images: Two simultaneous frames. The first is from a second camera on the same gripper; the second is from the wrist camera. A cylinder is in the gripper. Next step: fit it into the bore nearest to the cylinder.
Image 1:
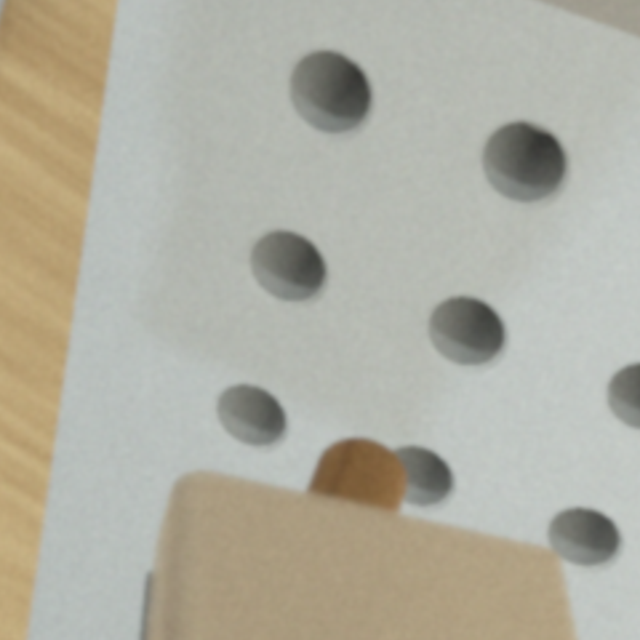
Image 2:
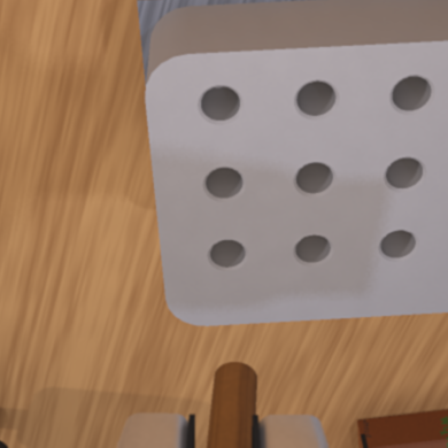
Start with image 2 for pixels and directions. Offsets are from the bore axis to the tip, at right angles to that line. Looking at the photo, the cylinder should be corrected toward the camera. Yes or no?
Yes
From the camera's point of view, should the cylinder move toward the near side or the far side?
Toward the near side.
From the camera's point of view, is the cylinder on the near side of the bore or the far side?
The far side.
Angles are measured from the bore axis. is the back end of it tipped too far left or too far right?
left
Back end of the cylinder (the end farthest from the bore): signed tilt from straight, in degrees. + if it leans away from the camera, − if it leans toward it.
-3°
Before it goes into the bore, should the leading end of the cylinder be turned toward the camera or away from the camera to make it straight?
toward
